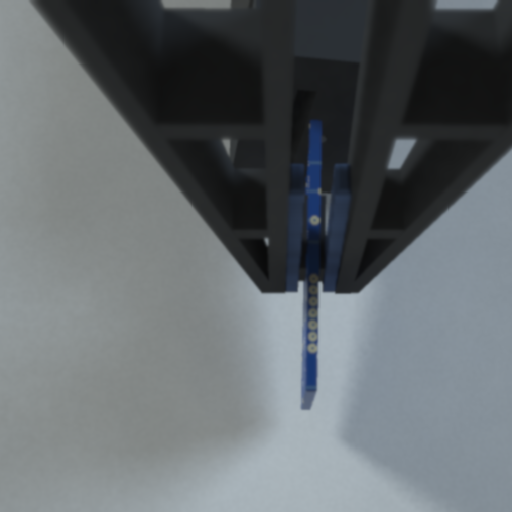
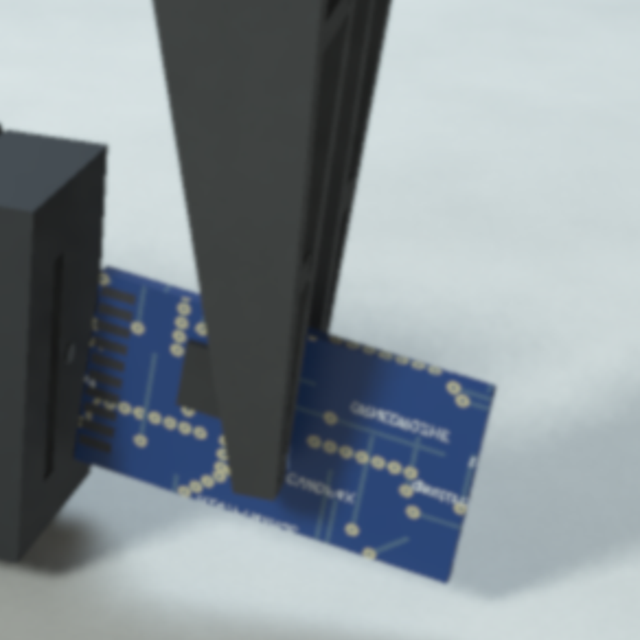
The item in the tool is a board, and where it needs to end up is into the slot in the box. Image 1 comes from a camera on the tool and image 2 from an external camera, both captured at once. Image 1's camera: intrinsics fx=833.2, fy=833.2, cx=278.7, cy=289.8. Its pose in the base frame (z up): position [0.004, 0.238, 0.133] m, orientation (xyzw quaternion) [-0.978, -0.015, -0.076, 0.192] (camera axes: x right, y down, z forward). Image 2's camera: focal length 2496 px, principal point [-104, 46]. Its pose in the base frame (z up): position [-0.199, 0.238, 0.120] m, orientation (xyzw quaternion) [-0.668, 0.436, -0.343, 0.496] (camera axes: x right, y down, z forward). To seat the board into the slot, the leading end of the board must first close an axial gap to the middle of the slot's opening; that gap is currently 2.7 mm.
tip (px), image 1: [312, 151]
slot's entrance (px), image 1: [293, 135]
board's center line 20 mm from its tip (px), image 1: [310, 273]
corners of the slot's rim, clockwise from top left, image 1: [297, 89], [317, 91], [290, 173], [273, 172]
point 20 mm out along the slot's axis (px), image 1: [294, 249]
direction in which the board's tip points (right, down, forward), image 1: [0.03, -0.97, 0.25]
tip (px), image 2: [88, 363]
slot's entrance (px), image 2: [53, 367]
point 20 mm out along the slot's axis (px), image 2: [247, 403]
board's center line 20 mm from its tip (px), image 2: [277, 424]
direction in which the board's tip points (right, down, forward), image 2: [-0.91, -0.26, 0.33]
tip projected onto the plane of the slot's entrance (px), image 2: [63, 358]
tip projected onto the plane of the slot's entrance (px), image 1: [312, 137]
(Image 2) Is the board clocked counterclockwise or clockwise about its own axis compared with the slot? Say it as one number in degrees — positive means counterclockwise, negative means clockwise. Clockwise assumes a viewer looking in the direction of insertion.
8.7
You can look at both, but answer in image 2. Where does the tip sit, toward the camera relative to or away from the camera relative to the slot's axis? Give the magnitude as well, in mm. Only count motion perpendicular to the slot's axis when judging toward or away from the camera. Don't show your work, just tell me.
2.9 mm away
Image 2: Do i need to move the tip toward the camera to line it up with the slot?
yes
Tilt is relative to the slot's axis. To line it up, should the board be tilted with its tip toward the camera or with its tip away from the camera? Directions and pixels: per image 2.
Tilt it 2.9° with its tip away from the camera.
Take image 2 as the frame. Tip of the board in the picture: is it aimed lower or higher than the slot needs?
higher
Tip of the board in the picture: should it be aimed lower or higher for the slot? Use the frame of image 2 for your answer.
lower
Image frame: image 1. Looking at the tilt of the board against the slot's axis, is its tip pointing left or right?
right
